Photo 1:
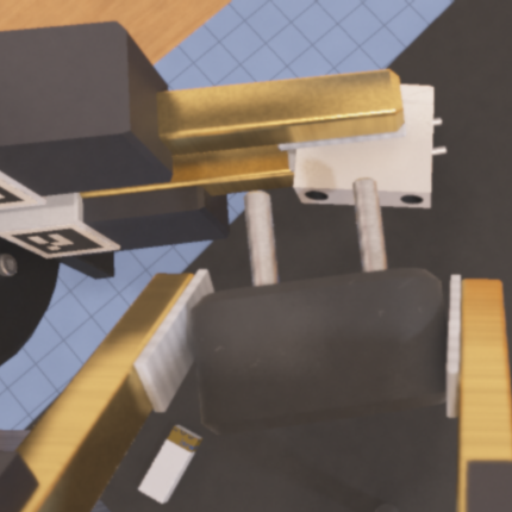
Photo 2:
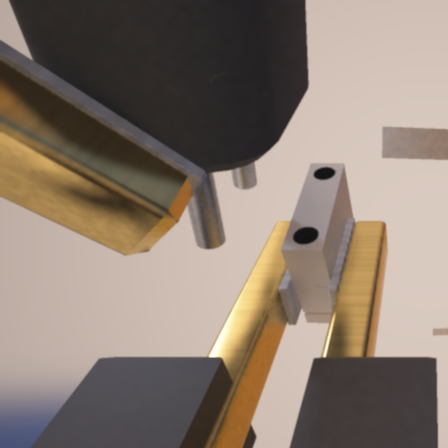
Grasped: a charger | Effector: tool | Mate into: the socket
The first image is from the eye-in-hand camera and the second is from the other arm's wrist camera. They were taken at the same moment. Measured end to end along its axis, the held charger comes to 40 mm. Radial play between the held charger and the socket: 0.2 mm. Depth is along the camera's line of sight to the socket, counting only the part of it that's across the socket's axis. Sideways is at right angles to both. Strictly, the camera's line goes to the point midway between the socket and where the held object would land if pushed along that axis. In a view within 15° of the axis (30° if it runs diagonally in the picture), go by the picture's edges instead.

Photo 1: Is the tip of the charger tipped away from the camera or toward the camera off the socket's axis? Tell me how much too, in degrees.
toward, 6°

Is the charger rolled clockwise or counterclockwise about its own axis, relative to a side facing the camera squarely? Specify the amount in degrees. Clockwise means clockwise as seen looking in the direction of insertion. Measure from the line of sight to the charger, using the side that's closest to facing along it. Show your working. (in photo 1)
Across its tip, its midline runs from (244, 195) to (375, 179)
Square to the camera, that would run from (241, 191) to (376, 183)
So it's rolled about 12° counterclockwise
=> counterclockwise, 12°

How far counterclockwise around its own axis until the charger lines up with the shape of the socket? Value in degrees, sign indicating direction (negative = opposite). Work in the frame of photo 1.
-3

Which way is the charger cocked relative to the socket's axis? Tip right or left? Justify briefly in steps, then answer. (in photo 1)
Tip at (310, 187)
30 mm back along its center line: (330, 356)
If it were straight, that would be at (297, 356)
The difference has a component of 32.4 px right
At about 6.11 px/mm, that's 32.4 / 6.11 = 5.3 mm
Its rear end leans asin(5.3 / 30) = 10° that way, so its tip points left
=> left

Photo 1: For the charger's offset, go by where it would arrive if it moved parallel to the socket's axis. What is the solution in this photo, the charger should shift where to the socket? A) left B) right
B

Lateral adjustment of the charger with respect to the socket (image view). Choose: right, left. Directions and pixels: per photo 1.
Right

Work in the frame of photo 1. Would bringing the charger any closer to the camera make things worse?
Yes

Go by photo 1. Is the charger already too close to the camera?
Yes
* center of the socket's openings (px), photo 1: (364, 197)
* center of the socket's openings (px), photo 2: (315, 202)
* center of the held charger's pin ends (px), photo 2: (230, 211)
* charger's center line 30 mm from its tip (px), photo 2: (198, 30)
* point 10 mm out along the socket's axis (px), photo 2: (305, 160)
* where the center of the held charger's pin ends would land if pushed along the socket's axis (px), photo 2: (237, 228)
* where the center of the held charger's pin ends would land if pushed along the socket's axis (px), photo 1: (312, 165)

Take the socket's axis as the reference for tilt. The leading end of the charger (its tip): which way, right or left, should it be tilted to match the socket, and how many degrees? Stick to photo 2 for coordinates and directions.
Right, 11°
